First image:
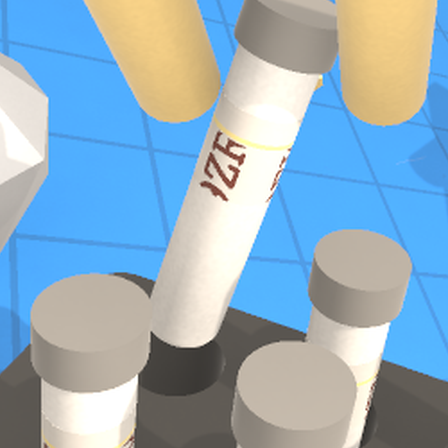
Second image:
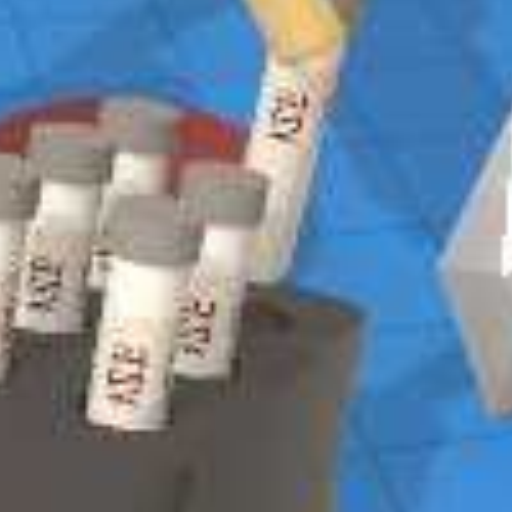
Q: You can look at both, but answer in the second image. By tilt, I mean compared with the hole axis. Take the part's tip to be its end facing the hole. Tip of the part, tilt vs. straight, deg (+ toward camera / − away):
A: -11°

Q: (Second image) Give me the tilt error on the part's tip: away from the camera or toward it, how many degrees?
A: Away from the camera, 11°

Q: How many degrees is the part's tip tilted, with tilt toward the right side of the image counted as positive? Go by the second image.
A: -3°

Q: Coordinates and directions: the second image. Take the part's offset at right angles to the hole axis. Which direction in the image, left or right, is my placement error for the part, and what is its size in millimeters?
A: Left, 1.2 mm

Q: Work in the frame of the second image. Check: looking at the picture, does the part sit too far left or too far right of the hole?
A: Too far left

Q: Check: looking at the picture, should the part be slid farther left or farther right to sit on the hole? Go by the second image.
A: Farther right
